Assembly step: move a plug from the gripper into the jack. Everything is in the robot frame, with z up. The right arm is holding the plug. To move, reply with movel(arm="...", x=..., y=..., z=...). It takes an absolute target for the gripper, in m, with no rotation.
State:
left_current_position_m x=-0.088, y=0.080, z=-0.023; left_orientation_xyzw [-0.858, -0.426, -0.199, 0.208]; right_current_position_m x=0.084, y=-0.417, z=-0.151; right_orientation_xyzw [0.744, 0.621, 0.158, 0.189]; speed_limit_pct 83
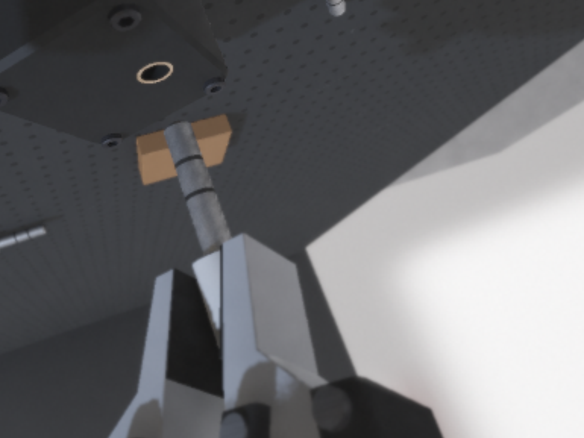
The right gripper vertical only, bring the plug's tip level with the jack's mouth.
movel(arm="right", x=0.084, y=-0.417, z=-0.166)
